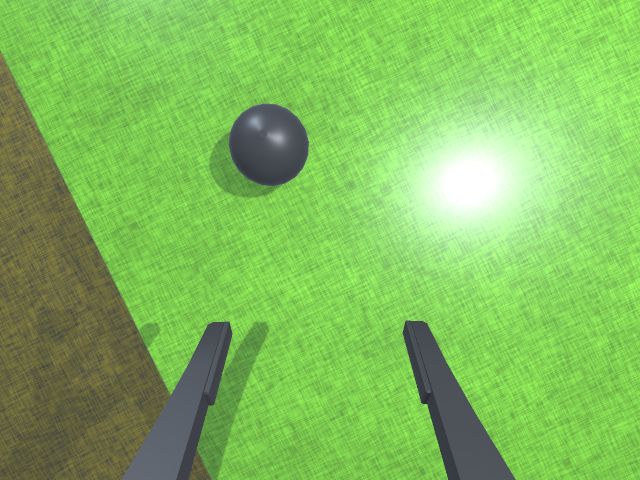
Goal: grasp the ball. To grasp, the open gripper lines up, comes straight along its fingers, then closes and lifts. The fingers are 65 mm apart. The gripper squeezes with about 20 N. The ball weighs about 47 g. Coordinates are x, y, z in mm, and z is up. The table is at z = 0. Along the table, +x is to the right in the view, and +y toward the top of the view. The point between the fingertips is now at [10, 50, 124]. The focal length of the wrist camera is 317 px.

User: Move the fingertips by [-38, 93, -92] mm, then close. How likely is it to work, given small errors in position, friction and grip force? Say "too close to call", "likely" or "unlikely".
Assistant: likely

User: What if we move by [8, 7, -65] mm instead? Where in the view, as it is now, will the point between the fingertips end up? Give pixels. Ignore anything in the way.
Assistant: [330, 282]

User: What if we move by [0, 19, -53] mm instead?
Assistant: [317, 263]

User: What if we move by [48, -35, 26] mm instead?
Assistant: [479, 467]

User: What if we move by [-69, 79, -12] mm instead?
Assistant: [149, 127]

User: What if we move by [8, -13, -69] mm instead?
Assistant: [331, 316]

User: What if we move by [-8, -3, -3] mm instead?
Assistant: [296, 331]

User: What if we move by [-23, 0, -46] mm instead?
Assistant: [274, 301]
